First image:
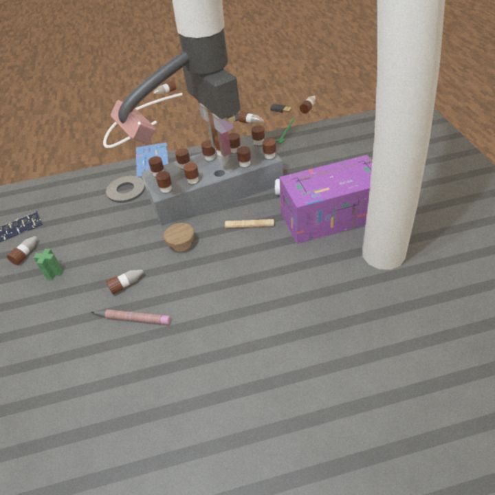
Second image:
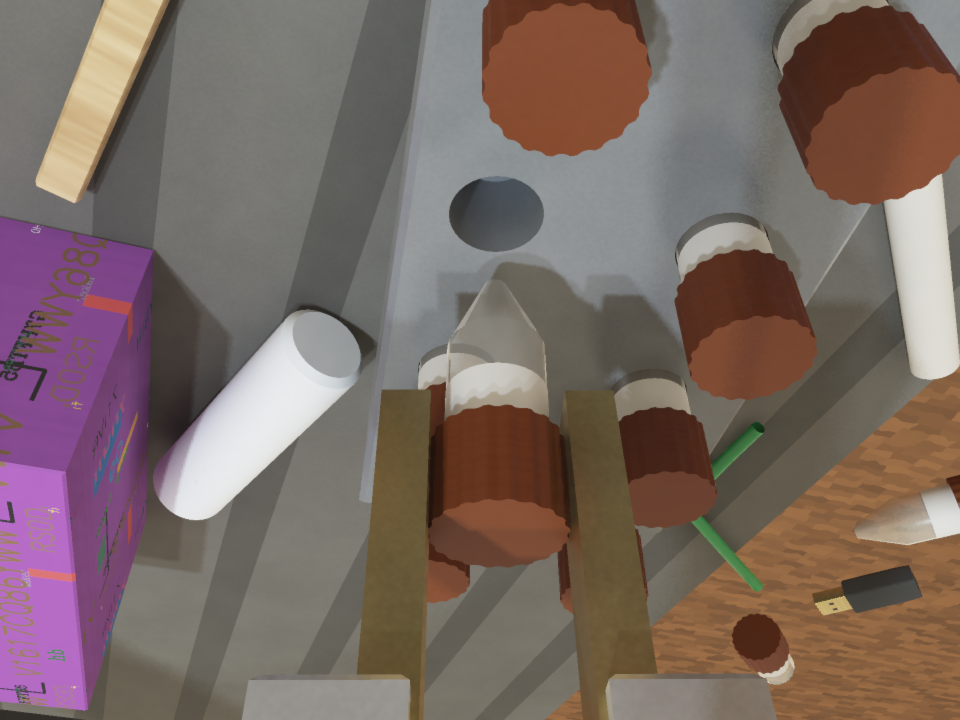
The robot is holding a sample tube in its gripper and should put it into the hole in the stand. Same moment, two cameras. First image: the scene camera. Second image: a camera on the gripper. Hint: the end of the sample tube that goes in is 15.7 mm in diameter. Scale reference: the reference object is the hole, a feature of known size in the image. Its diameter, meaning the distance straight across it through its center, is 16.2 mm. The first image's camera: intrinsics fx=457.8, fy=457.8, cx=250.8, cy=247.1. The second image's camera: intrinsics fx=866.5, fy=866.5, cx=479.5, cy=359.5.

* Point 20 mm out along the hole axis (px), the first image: (217, 161)
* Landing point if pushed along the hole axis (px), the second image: (494, 254)
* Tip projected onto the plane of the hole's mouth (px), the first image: (224, 170)
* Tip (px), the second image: (495, 287)
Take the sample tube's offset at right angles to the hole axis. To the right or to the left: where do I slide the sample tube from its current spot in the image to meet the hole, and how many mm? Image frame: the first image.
To the left, 7.8 mm
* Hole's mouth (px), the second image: (496, 215)
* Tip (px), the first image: (223, 166)
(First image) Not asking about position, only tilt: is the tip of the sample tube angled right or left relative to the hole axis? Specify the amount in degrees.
Left, 2.5°
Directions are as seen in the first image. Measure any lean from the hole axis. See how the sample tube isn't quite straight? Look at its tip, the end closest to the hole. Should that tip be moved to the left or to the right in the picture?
Right
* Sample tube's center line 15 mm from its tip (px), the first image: (223, 157)
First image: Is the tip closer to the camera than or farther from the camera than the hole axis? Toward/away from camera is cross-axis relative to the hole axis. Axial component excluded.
Farther
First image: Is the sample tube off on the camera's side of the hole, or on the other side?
the other side
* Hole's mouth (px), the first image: (219, 173)
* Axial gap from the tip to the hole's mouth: 8.6 mm
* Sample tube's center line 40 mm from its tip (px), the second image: (497, 491)
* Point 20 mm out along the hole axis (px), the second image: (497, 296)
